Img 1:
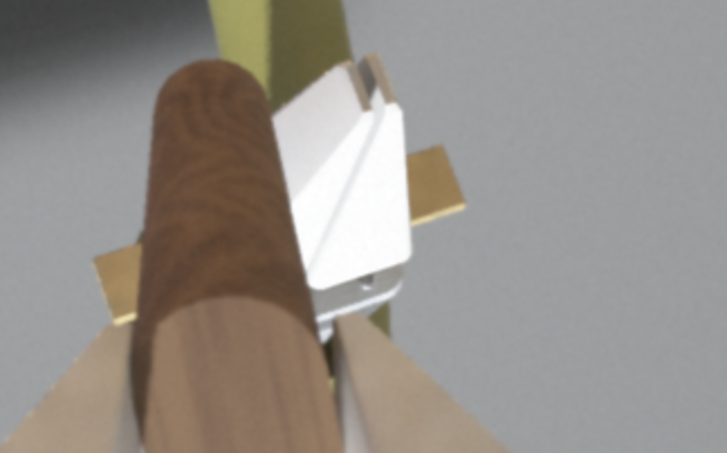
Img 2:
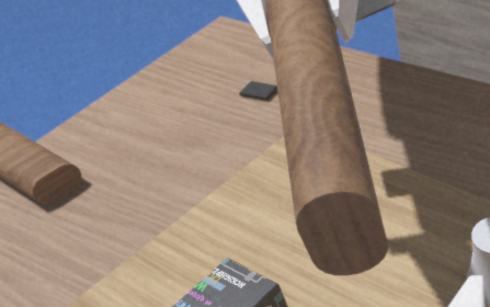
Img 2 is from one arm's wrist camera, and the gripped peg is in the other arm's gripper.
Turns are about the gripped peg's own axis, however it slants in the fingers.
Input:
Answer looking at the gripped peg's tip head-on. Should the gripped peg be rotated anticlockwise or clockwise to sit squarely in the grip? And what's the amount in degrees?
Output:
9° anticlockwise
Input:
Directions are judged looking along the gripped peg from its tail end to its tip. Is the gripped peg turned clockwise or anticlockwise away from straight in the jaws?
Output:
anticlockwise
